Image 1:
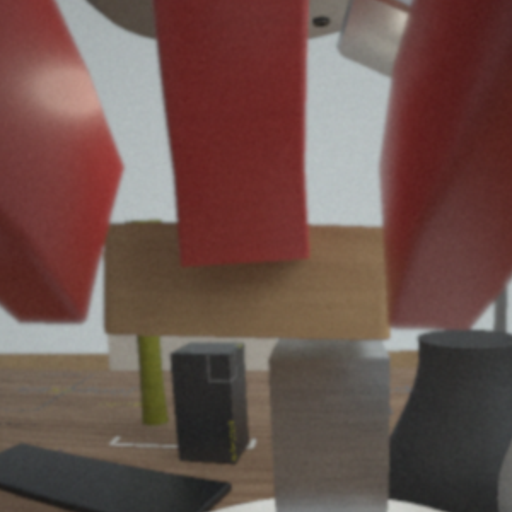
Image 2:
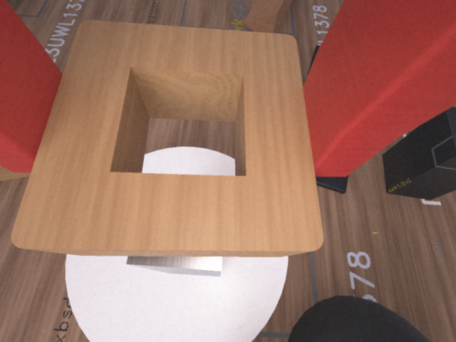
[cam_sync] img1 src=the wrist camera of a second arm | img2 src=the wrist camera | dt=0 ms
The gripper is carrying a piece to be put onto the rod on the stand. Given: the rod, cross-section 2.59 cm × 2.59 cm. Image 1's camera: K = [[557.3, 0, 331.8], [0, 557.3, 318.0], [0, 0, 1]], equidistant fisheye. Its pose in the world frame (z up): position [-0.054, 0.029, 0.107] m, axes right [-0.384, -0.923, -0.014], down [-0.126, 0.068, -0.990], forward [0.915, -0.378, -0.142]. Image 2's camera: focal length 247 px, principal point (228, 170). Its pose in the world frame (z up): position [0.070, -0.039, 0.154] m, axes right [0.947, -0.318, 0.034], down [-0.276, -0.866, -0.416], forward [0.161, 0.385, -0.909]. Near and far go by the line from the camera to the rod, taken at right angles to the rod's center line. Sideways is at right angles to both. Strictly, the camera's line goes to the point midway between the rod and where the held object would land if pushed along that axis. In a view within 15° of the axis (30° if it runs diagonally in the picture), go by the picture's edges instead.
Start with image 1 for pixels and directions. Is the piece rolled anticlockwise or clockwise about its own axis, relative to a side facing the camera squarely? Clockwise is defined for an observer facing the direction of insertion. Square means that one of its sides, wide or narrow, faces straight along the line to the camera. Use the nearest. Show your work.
Across its bottom, its midline runs from (138, 320) to (372, 324)
Square to the camera, that would run from (136, 320) to (370, 323)
So it's rolled about 4° clockwise
Answer: clockwise

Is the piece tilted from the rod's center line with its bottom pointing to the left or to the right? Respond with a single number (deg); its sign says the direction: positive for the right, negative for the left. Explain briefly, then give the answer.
Bottom at (253, 322)
10 mm back along its center line: (254, 280)
If it were straight, that would be at (252, 280)
The difference has a component of 1.9 px to the right
At about 4.24 px/mm, that's 1.9 / 4.24 = 0.4 mm
Its back end leans asin(0.4 / 10) = 2° that way, so its bottom points to the left
Answer: -2

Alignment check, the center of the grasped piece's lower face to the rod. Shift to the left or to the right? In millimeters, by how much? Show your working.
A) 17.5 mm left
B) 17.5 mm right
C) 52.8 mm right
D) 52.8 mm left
Bottom at (253, 322), rod at (328, 346)
Gap along the axis ≈ 5.8 mm
Pushed straight on, it lands at (254, 346)
Its miss has a component of 74.4 px to the left
Scale that way ≈ 4.24 px/mm
Offset = 74.4 / 4.24 = 17.5 mm
Answer: B

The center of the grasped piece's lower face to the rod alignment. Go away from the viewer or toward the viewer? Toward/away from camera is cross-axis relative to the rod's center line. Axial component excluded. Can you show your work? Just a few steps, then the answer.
Image 1: bottom at (253, 322), rod at (328, 346)
Image 2: bottom at (190, 158), rod at (180, 220)
Let g be the gap along the axis, d the offset away from image 1's camera, and s the offset to the right in image 1
s ≈ -17.6 mm
In image 1 it looks 6.0 mm out along the axis: 0.98 g + 0.19 d + 0.01 s = 6.0
In image 2 it looks 11.8 mm across the axis (right is positive): 0.83 d - 0.55 s = 11.8
Solving: g = 5.8 mm, d = 2.6 mm
Answer: toward

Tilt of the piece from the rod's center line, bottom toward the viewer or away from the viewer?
toward

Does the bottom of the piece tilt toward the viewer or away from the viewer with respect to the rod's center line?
toward

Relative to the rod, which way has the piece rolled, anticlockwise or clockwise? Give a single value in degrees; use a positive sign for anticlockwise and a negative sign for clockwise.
3
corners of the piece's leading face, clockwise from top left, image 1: (99, 334), (164, 310), (358, 314), (393, 340)
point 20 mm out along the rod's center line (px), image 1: (327, 261)
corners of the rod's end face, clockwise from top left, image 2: (145, 176), (227, 182), (221, 270), (126, 264)
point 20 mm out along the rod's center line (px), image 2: (167, 198)
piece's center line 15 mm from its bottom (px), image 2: (186, 132)
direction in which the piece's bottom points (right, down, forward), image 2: [-0.08, 0.37, 0.92]
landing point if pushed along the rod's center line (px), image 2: (192, 166)

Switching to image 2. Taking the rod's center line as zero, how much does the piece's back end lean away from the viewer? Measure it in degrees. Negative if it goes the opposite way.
-3

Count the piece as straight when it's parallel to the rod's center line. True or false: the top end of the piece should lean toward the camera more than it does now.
False
